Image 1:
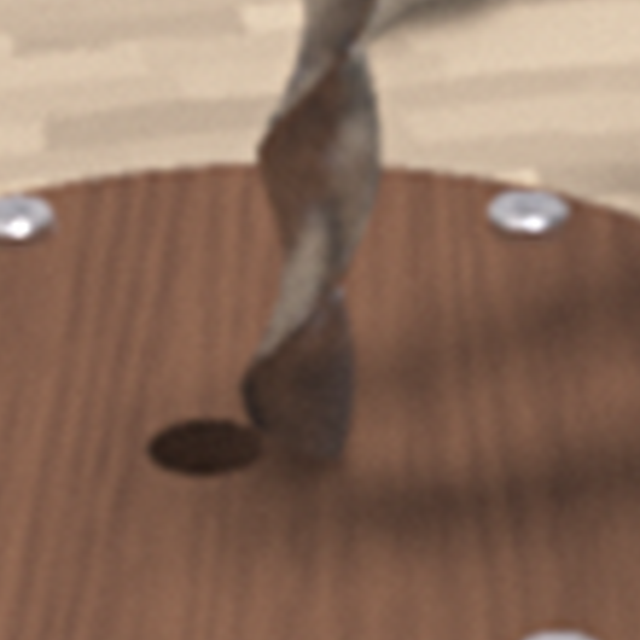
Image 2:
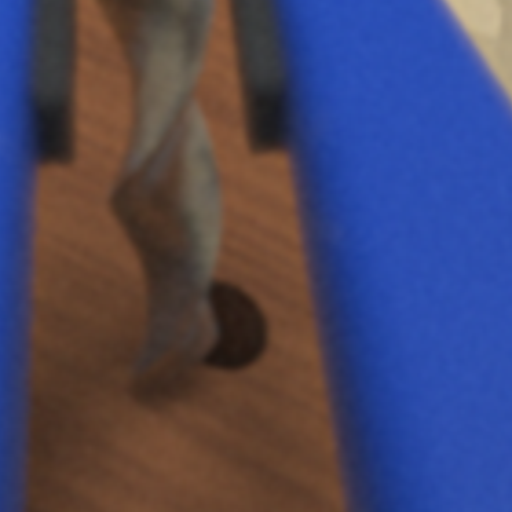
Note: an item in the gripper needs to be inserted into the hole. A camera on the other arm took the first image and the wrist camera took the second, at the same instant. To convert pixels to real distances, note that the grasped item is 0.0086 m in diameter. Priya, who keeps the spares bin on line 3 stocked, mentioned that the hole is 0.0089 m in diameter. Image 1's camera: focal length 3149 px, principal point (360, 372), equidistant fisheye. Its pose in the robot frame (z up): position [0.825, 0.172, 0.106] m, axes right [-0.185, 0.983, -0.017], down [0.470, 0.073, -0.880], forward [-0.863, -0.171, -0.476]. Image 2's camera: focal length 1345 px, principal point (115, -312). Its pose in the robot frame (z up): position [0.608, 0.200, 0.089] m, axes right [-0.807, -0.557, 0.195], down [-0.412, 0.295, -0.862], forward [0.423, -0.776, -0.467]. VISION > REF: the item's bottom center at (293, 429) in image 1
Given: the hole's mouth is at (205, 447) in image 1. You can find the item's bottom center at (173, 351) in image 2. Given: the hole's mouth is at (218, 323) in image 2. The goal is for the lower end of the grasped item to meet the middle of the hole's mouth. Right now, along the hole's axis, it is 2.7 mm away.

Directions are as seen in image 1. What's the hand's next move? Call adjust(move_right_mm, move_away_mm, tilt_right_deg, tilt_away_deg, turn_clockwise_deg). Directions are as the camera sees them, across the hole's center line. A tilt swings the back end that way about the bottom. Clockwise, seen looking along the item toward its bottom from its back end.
adjust(-6.6, 2.6, -5, 14, 0)
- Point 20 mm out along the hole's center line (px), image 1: (194, 204)
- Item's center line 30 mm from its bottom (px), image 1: (323, 104)
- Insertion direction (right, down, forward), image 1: [0.02, 0.88, 0.48]
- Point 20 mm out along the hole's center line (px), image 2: (276, 161)
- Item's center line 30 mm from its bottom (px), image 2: (157, 78)
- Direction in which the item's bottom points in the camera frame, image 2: [0.06, 0.88, 0.47]
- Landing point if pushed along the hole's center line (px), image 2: (167, 372)
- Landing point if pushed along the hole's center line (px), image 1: (294, 460)
